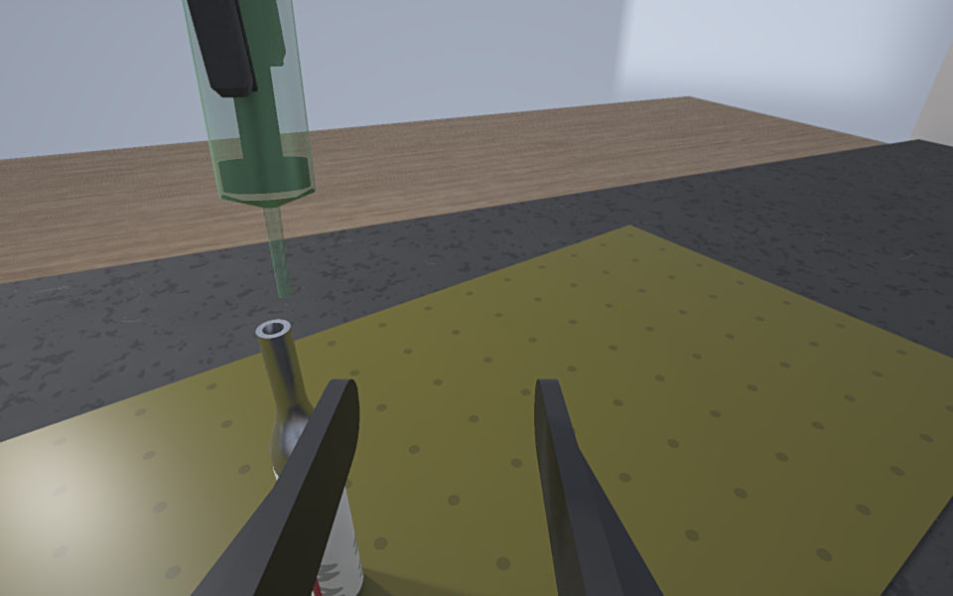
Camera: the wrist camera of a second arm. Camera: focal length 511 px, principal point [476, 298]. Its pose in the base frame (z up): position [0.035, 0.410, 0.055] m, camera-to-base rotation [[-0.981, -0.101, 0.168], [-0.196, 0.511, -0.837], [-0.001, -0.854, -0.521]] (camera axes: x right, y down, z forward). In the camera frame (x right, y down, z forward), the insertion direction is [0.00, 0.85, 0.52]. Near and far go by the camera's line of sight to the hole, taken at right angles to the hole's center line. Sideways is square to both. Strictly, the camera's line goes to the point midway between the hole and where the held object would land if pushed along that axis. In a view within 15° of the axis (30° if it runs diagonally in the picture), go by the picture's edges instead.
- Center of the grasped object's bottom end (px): [285, 296]
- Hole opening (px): [273, 328]
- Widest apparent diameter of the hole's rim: 23 px
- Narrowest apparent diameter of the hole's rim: 11 px
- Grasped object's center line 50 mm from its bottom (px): [249, 68]
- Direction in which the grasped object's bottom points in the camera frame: [0.02, 0.94, 0.34]
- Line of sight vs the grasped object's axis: 72 deg
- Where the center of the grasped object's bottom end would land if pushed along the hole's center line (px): [292, 327]
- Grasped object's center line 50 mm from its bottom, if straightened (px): [233, 69]

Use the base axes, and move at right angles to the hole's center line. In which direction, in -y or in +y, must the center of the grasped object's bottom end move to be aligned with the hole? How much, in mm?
+y, 1.3 mm

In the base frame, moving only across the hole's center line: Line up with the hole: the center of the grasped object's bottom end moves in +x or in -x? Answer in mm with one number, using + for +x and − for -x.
4.5

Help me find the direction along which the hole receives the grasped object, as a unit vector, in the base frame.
[0.00, 0.00, -1.00]

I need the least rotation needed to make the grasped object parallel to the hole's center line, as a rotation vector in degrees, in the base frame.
[-11, -3, 0]

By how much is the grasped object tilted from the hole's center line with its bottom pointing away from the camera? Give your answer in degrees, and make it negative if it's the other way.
-11

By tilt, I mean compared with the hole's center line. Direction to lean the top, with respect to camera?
Toward the camera.
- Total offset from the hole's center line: 4.7 mm
